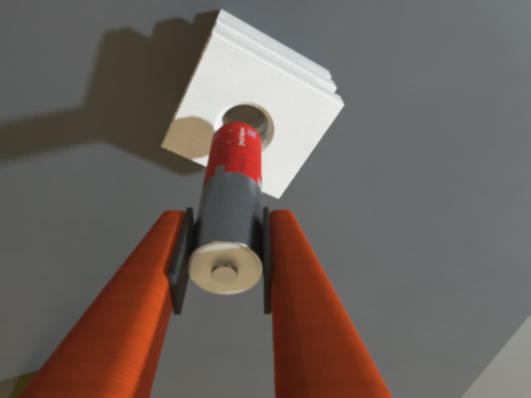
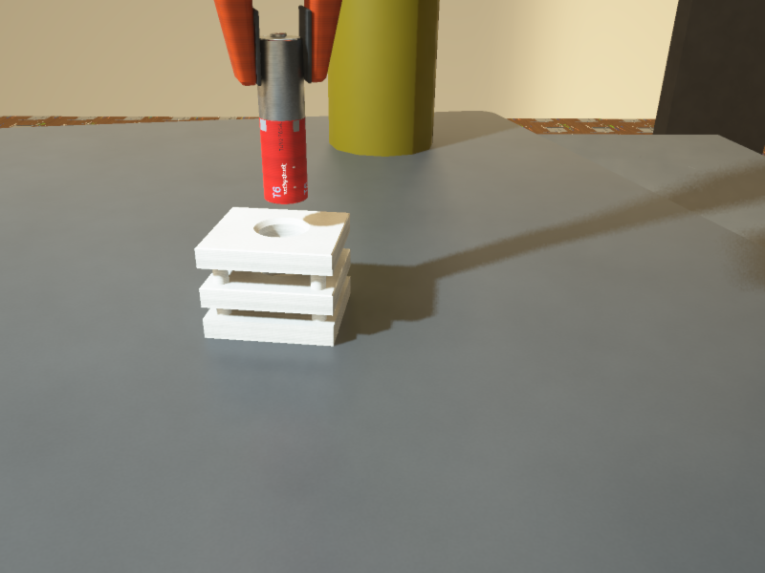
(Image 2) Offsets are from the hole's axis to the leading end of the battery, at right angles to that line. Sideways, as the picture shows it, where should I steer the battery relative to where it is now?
Further left
